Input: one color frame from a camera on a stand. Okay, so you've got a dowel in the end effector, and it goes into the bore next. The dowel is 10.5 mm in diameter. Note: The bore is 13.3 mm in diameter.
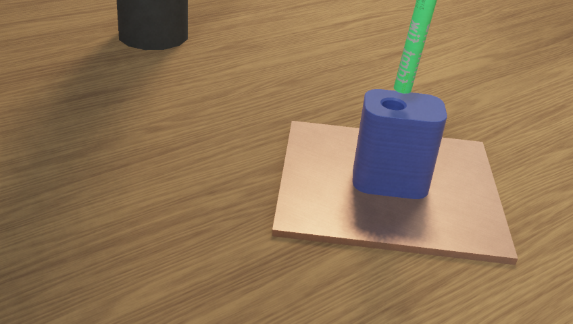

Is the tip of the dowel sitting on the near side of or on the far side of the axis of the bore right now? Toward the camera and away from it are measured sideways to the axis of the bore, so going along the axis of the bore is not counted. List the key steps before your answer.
Lower end at [402, 89], bore at [393, 103]
Gap along the axis ≈ 11.6 mm
Pushed straight in, it lands at [399, 106]
Its miss has a component of 1.8 px to the near side
Scale that way ≈ 0.78 px/mm
Offset = 1.8 / 0.78 = 2.3 mm
Answer: Near side
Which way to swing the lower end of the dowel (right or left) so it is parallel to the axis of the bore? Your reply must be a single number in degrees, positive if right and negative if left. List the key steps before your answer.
Lower end at [402, 89]
50 mm back along its center line: [424, 8]
If it were straight, that would be at [418, 6]
The difference has a component of 6.2 px right
At about 1.89 px/mm, that's 6.2 / 1.89 = 3.3 mm
Its top leans asin(3.3 / 50) = 4° that way, so its lower end points left
Answer: 4
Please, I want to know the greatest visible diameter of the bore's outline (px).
23
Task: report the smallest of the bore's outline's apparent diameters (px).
10
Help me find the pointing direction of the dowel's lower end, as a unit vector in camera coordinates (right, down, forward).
[-0.13, 0.80, 0.58]
